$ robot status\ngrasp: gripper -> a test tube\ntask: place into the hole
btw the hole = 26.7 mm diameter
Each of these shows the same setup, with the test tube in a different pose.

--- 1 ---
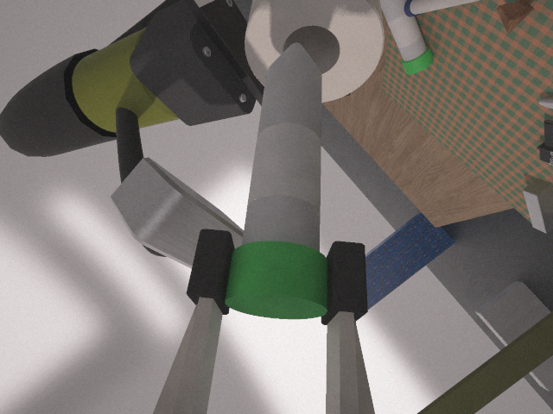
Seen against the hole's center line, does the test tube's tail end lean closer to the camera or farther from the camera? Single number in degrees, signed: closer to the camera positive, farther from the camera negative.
1
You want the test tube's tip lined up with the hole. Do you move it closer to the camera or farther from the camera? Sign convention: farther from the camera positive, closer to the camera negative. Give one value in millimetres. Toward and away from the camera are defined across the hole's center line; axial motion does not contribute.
2
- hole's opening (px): (311, 52)
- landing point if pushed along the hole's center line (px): (296, 48)
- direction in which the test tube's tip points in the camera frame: [0.09, -0.86, 0.51]
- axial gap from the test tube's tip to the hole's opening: 0 mm

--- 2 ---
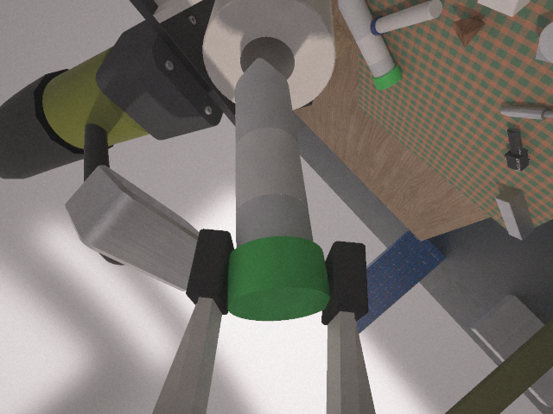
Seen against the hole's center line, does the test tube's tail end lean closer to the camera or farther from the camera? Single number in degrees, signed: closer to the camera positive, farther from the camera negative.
2
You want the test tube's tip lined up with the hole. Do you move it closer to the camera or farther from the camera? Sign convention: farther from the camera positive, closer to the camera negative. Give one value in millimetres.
0
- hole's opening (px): (267, 63)
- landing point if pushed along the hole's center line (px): (260, 63)
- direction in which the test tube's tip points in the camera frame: [-0.07, -0.81, 0.58]
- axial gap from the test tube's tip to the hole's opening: 1 mm

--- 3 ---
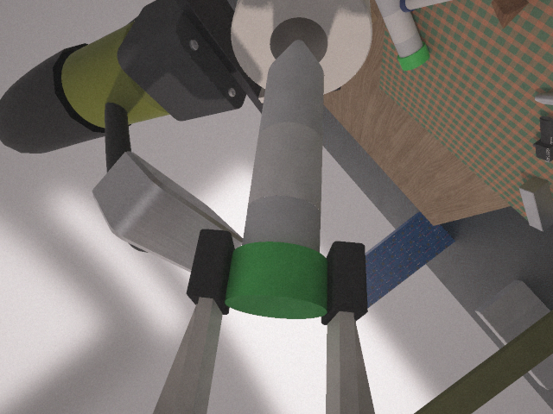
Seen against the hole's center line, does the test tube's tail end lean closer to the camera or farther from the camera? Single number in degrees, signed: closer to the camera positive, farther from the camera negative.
0
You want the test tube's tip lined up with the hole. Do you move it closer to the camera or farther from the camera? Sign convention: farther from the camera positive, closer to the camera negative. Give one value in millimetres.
0
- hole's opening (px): (298, 45)
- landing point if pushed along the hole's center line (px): (298, 45)
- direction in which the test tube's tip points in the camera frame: [0.10, -0.86, 0.49]
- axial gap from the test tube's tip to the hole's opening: 0 mm

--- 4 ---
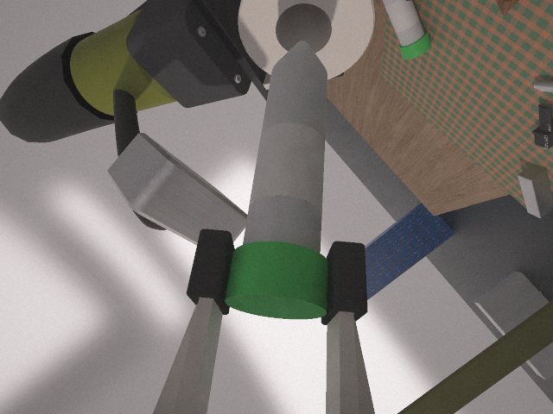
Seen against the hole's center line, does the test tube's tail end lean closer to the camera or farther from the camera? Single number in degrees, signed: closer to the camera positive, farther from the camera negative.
1
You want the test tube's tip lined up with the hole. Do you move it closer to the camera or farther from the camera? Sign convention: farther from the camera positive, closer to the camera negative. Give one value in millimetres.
0
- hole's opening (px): (303, 31)
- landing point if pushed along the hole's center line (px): (303, 31)
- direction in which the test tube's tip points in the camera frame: [0.11, -0.86, 0.49]
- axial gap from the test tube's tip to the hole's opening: 11 mm
